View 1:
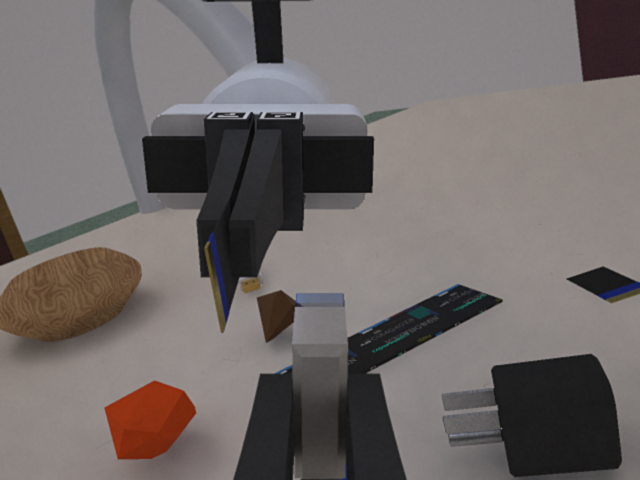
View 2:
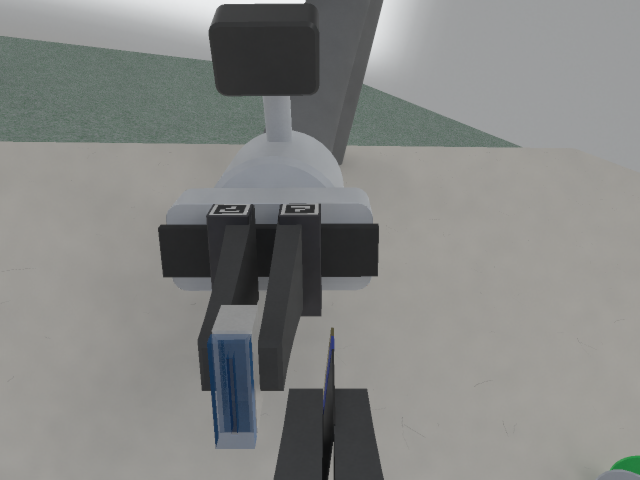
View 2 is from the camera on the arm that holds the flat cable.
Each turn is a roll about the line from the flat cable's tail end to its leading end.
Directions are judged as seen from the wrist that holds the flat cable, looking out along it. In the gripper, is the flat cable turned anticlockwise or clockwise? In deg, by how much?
Clockwise, 6°
